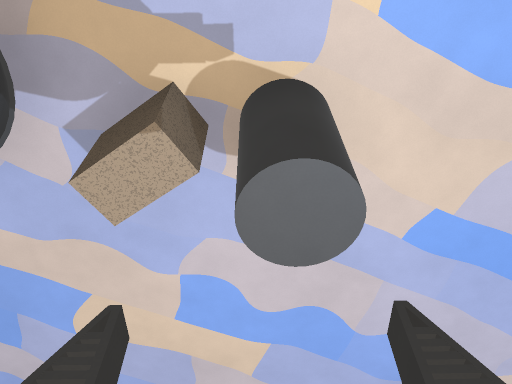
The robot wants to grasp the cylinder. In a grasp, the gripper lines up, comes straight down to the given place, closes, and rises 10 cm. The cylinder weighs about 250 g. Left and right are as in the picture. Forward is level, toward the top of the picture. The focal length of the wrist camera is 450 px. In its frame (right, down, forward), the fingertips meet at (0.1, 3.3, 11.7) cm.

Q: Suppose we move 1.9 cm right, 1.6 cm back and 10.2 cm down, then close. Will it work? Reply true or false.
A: true

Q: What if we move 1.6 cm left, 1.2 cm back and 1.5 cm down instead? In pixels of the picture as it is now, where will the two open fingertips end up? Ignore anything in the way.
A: (90, 310) and (318, 306)

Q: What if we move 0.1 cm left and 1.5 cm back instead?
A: (129, 359) and (377, 355)

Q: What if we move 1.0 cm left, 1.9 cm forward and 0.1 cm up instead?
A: (69, 267) and (361, 262)

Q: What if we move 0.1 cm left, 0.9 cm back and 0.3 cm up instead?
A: (123, 355) and (384, 351)

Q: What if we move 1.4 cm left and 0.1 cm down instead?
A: (71, 320) and (334, 316)
